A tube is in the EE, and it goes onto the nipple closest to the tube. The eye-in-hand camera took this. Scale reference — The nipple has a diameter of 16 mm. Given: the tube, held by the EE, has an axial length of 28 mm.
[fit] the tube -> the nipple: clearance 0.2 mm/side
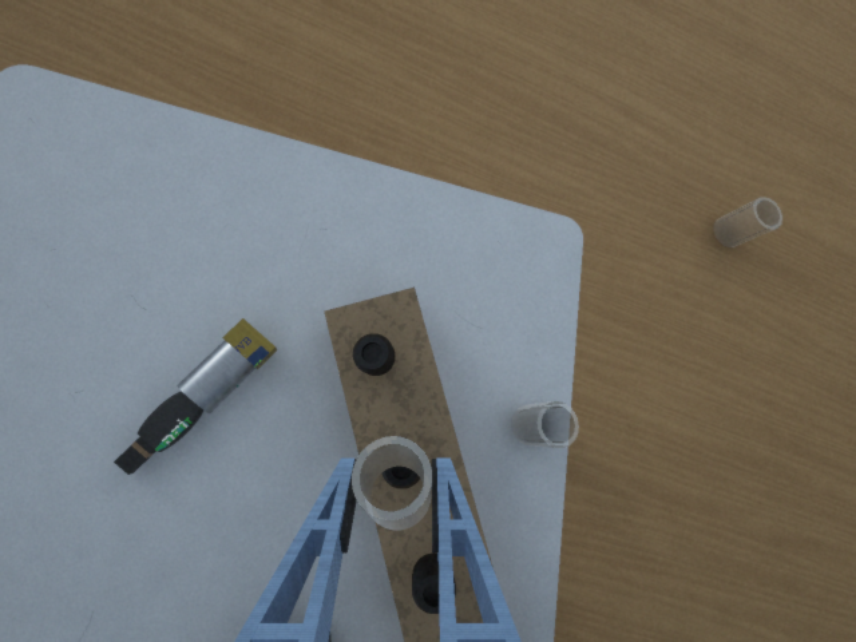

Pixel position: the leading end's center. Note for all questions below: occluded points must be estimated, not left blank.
(398, 493)
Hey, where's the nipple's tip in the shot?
(401, 468)
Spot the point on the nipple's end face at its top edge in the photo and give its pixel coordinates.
(402, 450)
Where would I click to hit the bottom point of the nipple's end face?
(401, 486)
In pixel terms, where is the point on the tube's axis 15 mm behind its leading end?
(395, 485)
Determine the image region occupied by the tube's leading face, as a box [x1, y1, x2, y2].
[365, 460, 431, 530]
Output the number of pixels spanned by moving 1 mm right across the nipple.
2.8
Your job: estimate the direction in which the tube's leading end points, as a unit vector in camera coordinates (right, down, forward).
[0.00, 0.50, 0.87]
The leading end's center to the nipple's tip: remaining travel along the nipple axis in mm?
Hard to tell from nearly end-on: probably 13 to 32 mm. A look from the side would settle it.
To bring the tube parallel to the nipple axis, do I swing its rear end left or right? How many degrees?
1° right
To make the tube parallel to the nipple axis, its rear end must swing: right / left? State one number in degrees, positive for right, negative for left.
1
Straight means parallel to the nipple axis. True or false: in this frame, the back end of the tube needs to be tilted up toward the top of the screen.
False
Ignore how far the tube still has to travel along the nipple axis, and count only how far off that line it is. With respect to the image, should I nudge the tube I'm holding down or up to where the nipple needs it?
up
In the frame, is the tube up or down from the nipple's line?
It's down from the line in the frame.
